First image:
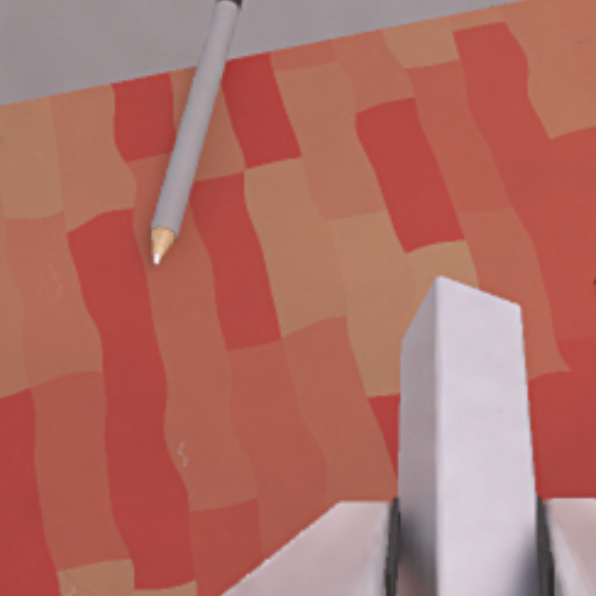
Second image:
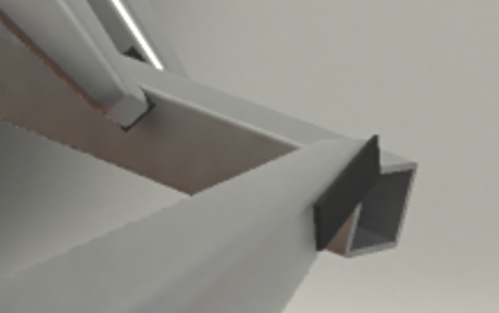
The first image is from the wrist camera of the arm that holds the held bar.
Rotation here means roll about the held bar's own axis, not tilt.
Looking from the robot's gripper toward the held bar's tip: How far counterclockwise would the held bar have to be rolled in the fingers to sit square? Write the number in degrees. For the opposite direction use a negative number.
25
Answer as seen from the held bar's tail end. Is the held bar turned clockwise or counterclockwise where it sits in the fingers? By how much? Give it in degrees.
Clockwise, 25°
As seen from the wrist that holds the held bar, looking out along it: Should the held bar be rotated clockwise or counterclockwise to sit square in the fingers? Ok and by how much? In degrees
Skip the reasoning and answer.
Counterclockwise, 25°
